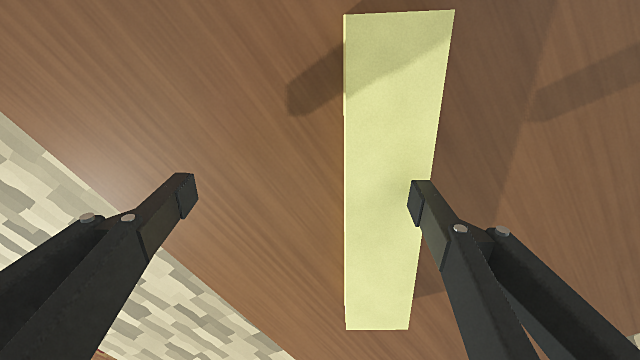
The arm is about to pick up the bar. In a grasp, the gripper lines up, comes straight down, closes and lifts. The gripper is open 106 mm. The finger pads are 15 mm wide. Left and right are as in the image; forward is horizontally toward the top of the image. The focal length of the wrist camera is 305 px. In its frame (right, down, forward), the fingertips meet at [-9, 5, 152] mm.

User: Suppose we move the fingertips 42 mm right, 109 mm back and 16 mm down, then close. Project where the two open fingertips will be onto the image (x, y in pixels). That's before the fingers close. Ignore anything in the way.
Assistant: [293, 308] and [442, 313]

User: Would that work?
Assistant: Yes.

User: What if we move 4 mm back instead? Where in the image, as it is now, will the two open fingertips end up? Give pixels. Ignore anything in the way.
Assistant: [197, 192] and [407, 199]
